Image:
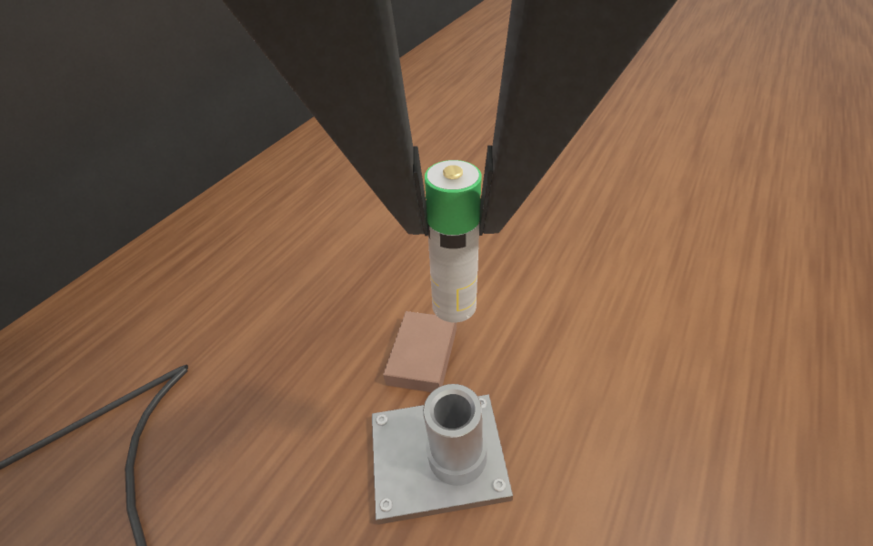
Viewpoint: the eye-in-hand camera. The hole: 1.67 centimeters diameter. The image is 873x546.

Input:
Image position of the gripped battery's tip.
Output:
[454, 306]
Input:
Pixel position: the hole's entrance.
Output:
[452, 409]
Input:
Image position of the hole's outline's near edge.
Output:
[453, 426]
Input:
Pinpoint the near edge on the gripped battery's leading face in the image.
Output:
[456, 323]
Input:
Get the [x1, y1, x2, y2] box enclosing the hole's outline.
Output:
[433, 392, 471, 426]
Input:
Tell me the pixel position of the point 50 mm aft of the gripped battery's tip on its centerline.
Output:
[453, 174]
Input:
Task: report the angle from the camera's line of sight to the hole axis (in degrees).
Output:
29°
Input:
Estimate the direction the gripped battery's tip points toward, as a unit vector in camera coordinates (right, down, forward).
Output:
[0.02, 0.70, 0.72]
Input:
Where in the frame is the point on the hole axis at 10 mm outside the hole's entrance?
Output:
[451, 397]
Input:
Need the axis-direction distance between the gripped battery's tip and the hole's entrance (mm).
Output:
69.6 mm
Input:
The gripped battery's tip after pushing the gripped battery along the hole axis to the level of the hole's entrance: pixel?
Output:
[462, 412]
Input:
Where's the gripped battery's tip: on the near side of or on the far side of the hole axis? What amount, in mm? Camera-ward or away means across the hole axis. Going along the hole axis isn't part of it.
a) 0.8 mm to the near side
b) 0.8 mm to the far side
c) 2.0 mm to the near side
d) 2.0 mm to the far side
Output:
c
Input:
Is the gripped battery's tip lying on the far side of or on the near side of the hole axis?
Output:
near side
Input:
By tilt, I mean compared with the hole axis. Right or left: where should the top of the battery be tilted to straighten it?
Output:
left
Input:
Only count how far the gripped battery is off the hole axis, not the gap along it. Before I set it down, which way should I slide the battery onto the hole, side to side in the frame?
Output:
Left
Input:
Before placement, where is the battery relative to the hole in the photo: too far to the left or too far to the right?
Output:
It's too far to the right.
